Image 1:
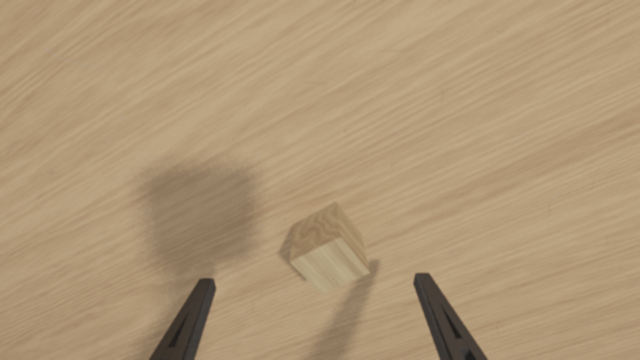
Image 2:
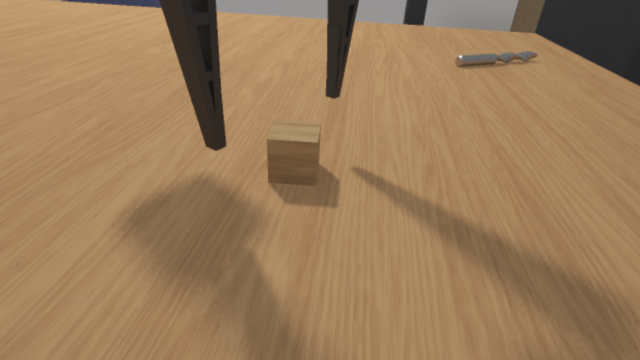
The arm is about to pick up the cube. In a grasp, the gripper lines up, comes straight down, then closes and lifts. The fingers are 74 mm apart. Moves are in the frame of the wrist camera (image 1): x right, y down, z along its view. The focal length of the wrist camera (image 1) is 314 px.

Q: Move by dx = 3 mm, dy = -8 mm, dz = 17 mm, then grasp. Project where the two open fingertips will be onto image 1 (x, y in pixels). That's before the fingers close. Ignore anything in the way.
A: [236, 252] and [409, 247]

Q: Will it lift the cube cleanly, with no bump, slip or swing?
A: Yes.
